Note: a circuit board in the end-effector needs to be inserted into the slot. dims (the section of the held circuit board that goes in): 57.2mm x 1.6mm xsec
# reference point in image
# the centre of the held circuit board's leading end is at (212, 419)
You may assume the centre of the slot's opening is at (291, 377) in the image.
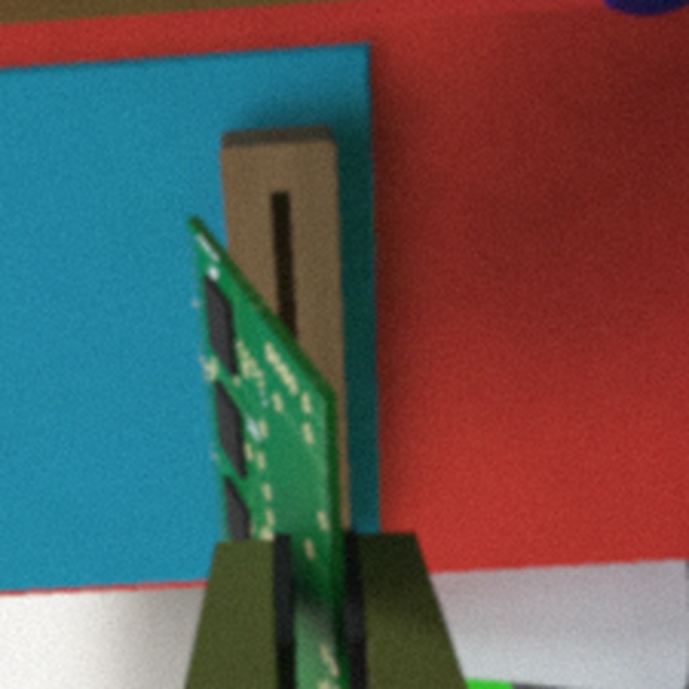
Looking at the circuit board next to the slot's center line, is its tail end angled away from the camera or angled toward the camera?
Toward
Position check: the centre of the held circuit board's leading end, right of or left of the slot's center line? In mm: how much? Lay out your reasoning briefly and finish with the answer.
Leading end at (212, 419), slot at (291, 377)
Gap along the axis ≈ 25.1 mm
Pushed straight in, it lands at (216, 334)
Its miss has a component of 74.3 px left
Scale that way ≈ 6.66 px/mm
Offset = 74.3 / 6.66 = 11.2 mm
Answer: Left, 11.2 mm
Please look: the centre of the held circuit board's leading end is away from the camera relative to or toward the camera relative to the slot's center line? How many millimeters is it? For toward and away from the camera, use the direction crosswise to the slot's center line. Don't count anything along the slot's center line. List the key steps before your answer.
Leading end at (212, 419), slot at (291, 377)
Gap along the axis ≈ 25.1 mm
Pushed straight in, it lands at (216, 334)
Its miss has a component of 42.3 px toward the camera
Scale that way ≈ 5.98 px/mm
Offset = 42.3 / 5.98 = 7.1 mm
Answer: Toward, 7.1 mm
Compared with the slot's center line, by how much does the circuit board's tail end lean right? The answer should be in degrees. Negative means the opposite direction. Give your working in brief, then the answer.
Leading end at (212, 419)
50 mm back along its center line: (340, 631)
If it were straight, that would be at (200, 655)
The difference has a component of 140.0 px right
At about 9.34 px/mm, that's 140.0 / 9.34 = 15.0 mm
Its tail end leans asin(15.0 / 50) = 17° that way, so its leading end points left
Answer: 17
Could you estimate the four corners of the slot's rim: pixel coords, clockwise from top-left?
(269, 191), (289, 190), (309, 534), (292, 535)
